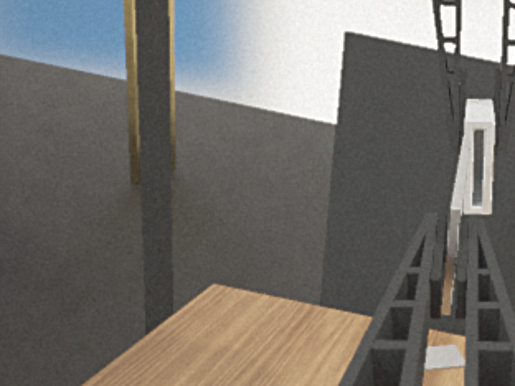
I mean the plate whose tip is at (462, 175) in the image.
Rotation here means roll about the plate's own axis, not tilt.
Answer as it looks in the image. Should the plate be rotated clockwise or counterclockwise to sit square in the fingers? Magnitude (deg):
counterclockwise, 5 deg
